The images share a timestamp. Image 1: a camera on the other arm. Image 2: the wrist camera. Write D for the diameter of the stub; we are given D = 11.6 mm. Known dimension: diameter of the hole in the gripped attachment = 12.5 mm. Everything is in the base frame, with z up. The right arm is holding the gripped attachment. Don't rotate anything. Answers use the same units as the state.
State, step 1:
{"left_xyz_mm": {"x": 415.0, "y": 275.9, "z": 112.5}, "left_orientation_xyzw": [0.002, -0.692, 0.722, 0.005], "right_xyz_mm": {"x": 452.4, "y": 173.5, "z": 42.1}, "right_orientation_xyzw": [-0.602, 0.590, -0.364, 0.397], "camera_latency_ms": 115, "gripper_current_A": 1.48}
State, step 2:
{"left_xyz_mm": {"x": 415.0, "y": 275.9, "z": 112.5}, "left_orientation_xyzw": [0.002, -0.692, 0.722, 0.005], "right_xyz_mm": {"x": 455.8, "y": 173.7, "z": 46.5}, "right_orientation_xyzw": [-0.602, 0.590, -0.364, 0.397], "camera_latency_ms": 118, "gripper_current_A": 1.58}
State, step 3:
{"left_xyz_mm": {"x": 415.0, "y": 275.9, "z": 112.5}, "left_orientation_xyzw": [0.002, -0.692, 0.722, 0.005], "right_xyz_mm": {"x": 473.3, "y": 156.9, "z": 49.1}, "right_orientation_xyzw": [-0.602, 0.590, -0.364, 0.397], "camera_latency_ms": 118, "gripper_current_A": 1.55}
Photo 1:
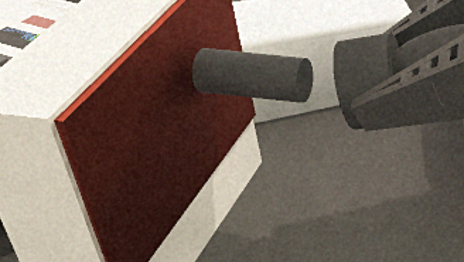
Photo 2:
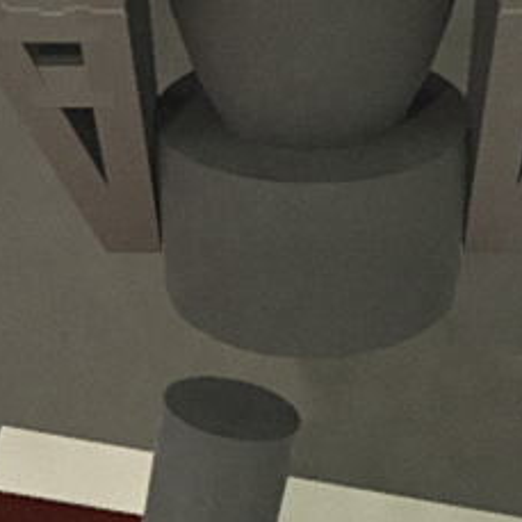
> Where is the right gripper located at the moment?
{"x": 473.3, "y": 156.9, "z": 49.1}
